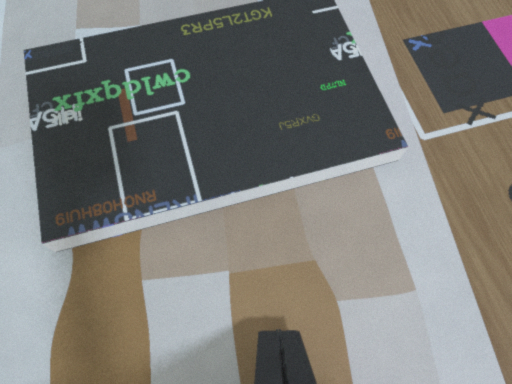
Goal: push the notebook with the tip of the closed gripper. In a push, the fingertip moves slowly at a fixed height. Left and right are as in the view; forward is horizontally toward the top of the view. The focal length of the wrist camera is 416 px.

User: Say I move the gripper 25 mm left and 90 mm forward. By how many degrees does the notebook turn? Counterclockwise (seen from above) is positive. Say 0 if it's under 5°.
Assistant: 0
